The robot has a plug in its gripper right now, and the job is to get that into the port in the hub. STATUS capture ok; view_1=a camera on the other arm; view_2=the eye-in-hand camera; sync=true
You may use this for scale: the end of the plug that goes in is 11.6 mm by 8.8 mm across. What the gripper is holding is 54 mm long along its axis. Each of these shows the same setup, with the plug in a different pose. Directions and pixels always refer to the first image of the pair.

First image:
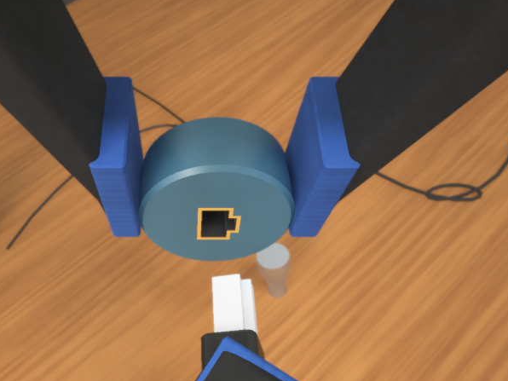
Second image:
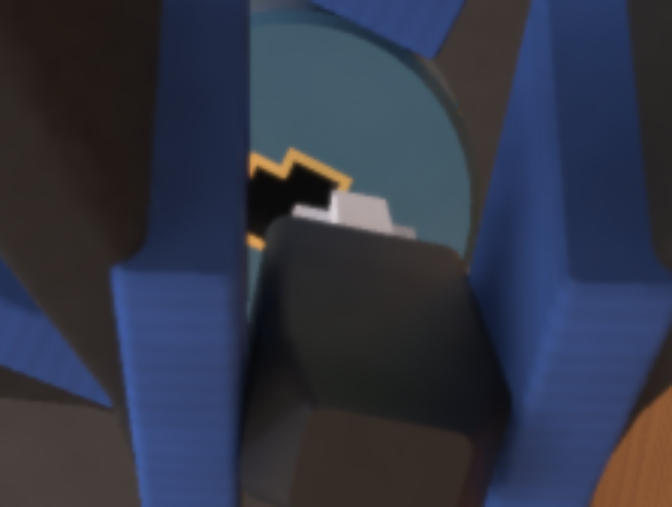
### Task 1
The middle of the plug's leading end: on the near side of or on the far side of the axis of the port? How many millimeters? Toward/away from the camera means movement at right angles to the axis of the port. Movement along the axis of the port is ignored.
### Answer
5 mm to the far side
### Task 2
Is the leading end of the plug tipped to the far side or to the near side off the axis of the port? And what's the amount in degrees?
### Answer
2.0° to the near side
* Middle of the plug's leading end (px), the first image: (229, 285)
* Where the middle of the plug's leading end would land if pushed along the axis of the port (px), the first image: (226, 234)
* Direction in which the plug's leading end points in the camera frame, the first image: [0.00, -0.83, 0.56]

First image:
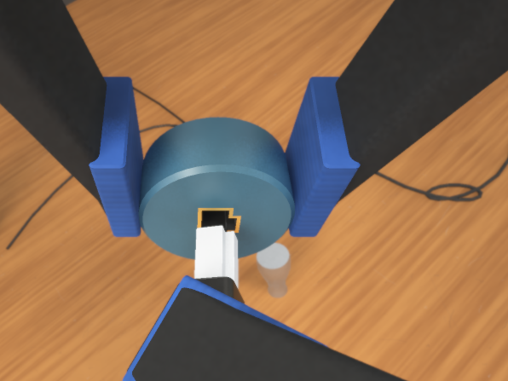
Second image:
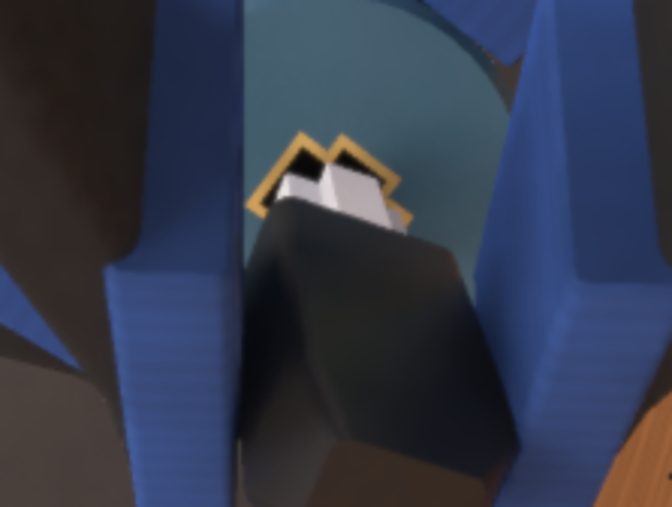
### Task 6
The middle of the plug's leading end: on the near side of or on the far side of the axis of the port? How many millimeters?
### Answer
0 mm
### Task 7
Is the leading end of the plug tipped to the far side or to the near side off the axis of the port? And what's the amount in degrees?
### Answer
5.2° to the near side
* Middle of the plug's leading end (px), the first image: (214, 237)
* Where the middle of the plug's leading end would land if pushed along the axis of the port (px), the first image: (214, 224)
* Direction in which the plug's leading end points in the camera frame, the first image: [0.05, -0.86, 0.51]

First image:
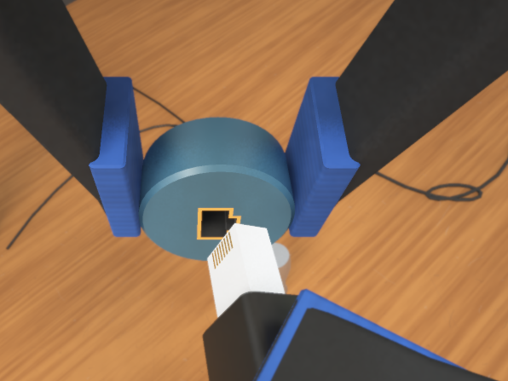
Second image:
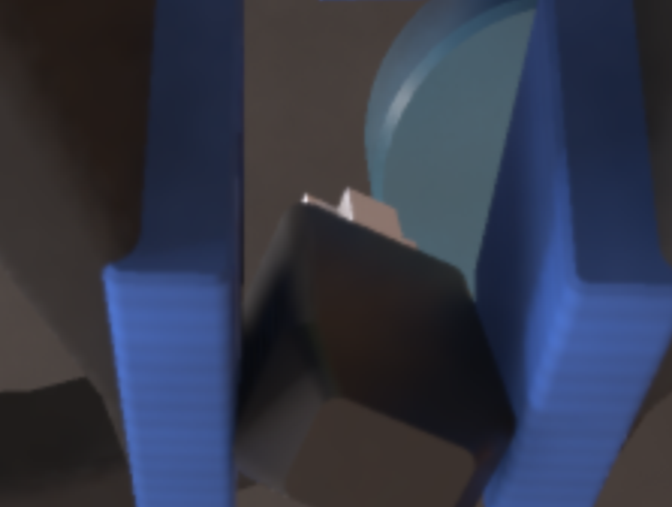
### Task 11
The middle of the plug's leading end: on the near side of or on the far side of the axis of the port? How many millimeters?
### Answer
25 mm to the near side
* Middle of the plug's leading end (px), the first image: (235, 242)
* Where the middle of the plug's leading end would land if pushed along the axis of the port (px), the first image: (228, 156)
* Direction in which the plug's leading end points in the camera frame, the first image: [-0.12, -0.80, 0.59]

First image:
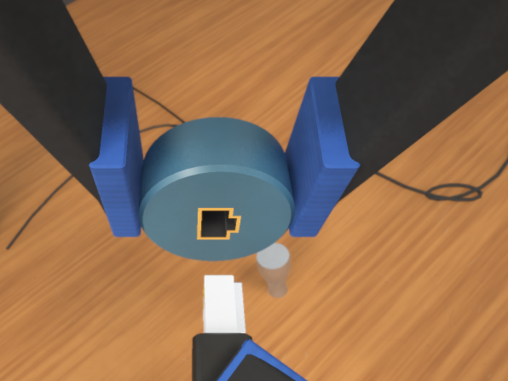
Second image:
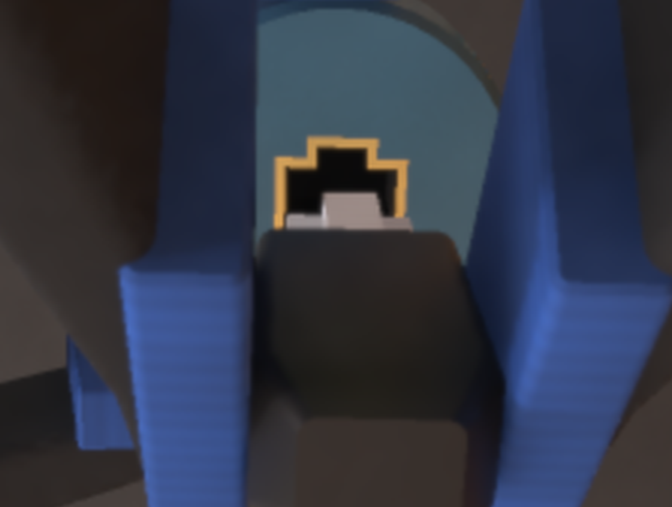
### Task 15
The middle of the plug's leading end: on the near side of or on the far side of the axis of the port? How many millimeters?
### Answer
0 mm
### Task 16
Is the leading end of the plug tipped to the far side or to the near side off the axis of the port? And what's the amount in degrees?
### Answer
0.0°
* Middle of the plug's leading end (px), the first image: (217, 287)
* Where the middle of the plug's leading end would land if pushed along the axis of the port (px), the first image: (214, 224)
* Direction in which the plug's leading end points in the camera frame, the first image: [0.00, -0.81, 0.59]
